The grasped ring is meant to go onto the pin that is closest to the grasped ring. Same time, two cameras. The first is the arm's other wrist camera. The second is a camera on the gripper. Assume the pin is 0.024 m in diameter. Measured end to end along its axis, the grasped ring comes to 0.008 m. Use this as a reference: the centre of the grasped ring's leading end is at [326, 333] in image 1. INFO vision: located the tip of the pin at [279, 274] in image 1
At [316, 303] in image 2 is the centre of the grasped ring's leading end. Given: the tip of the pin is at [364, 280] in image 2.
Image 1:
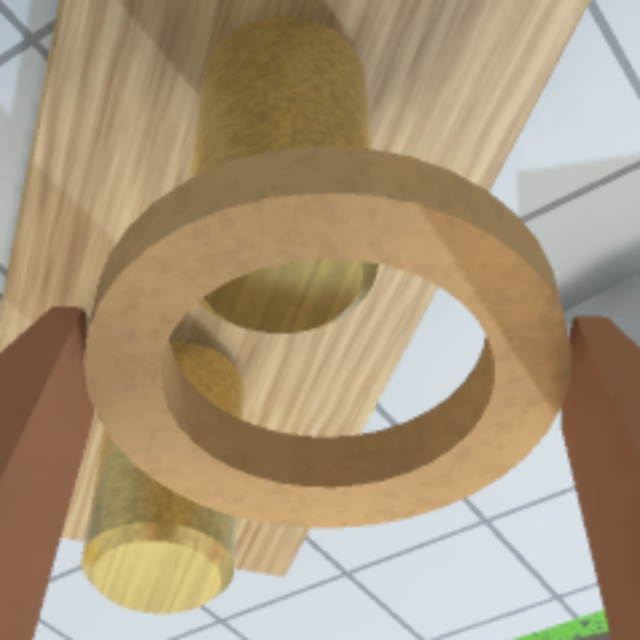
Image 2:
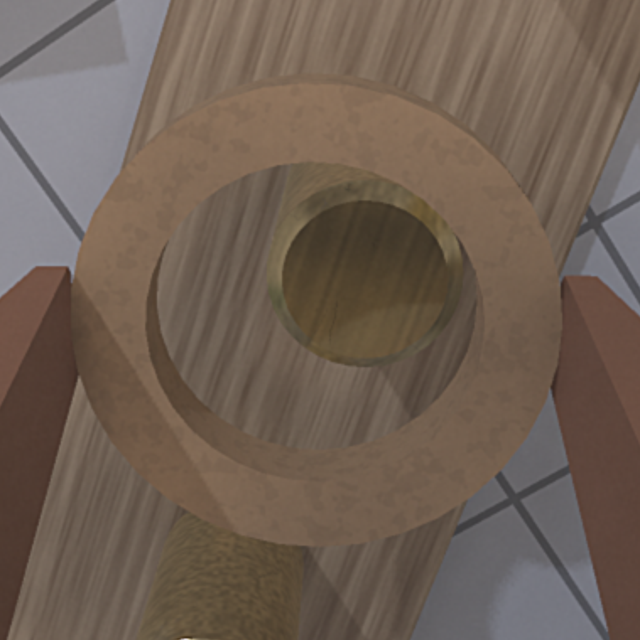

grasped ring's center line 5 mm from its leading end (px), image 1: [327, 365]
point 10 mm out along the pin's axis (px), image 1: [277, 333]
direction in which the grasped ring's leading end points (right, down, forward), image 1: [0.00, -0.66, 0.75]
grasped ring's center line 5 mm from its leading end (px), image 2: [314, 318]
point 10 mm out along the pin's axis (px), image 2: [365, 308]
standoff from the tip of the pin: 9.7 mm
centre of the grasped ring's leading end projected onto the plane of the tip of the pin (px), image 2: [318, 277]
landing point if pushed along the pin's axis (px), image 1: [325, 276]
